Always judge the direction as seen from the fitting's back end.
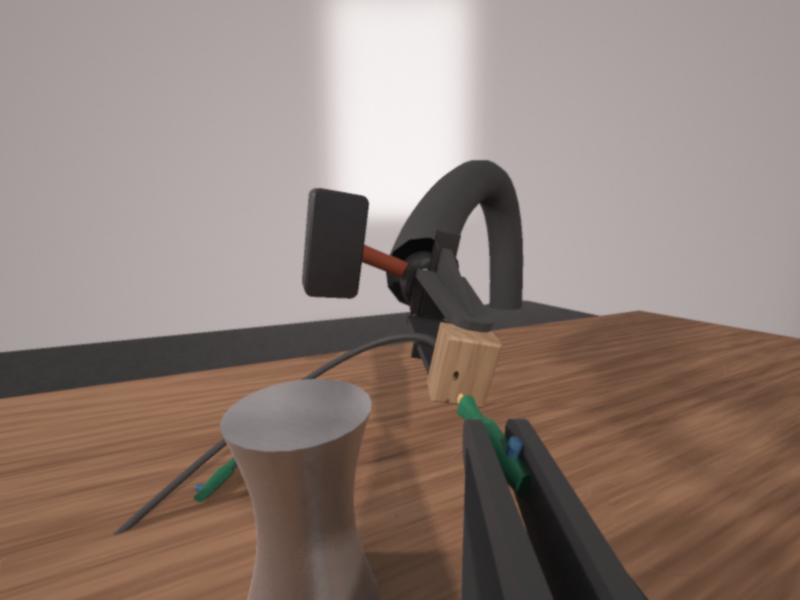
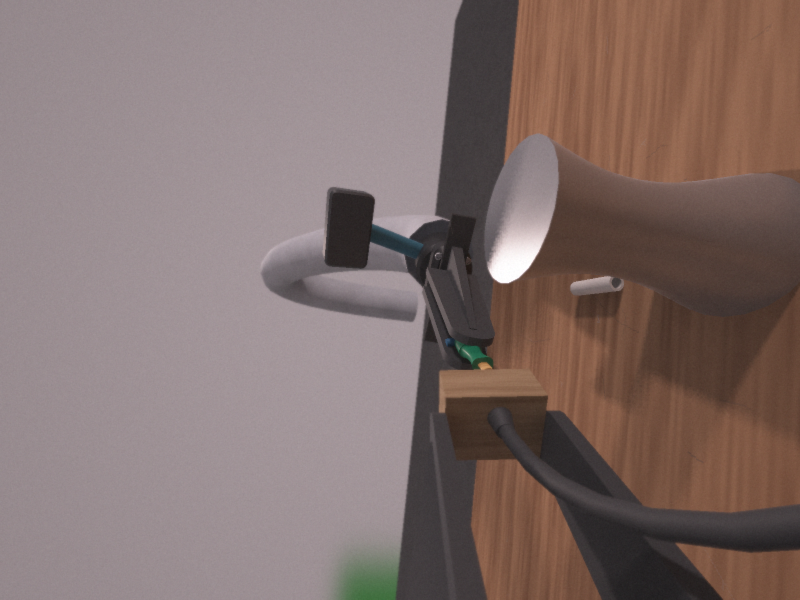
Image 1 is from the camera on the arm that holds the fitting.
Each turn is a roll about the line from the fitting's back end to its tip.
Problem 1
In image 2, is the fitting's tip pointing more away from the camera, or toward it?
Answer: toward
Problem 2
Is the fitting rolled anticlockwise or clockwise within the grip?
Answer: clockwise
